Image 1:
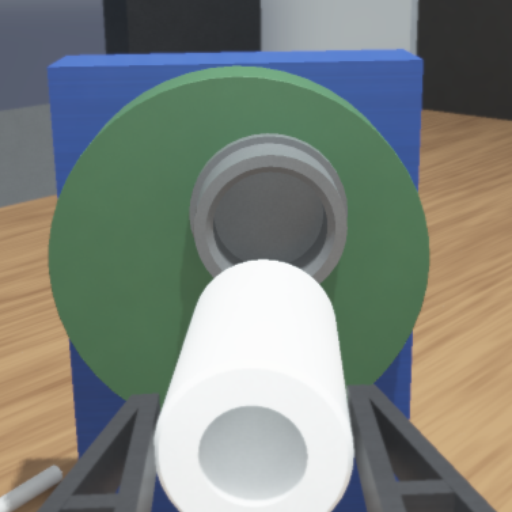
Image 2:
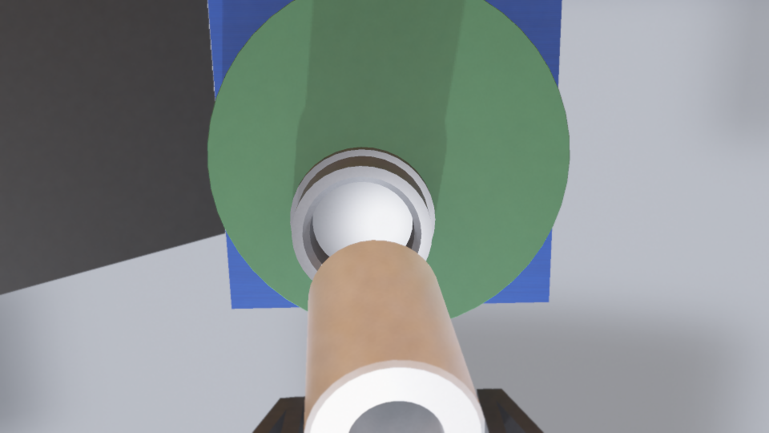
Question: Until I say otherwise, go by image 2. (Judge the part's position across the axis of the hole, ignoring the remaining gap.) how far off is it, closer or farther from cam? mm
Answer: closer, 2.8 mm
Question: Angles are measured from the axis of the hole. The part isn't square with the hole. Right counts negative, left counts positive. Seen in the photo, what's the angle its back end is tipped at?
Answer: -3.8°
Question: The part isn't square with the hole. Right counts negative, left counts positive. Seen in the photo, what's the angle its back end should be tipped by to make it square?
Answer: 3.8°
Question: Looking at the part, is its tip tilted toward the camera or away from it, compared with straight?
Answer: toward
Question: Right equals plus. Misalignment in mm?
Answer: 3.6 mm
